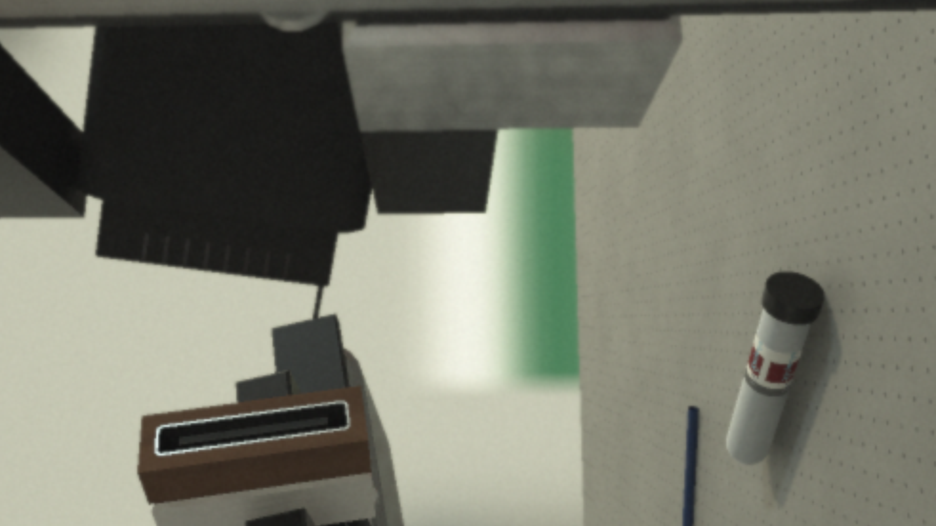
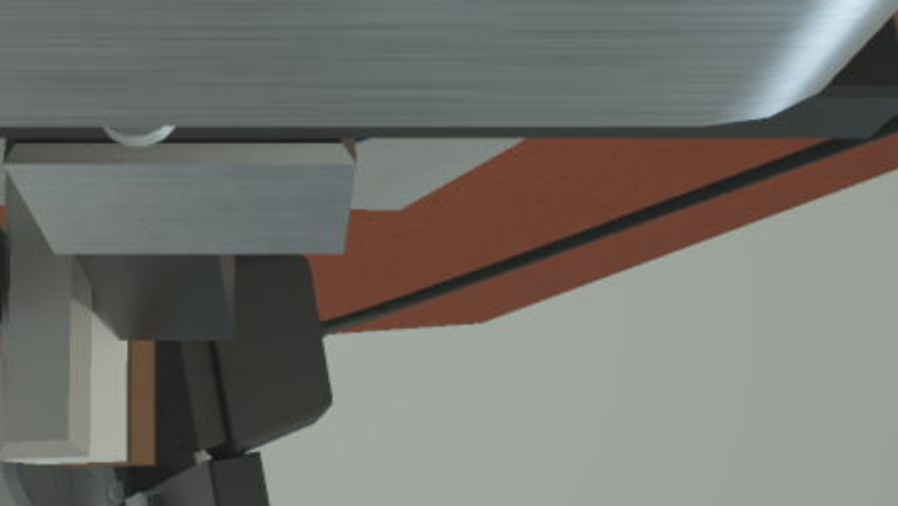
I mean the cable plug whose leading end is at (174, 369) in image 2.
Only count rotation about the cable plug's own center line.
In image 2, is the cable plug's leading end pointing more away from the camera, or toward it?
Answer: toward
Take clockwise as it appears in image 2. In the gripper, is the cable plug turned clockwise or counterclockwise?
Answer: clockwise
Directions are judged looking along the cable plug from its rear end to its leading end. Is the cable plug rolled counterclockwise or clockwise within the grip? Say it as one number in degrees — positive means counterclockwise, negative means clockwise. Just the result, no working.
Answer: 10
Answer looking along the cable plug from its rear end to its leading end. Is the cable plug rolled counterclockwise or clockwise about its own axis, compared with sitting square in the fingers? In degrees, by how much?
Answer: counterclockwise, 10°
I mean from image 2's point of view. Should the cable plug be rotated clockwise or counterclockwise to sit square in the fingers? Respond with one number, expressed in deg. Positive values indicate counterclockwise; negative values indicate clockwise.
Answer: 10
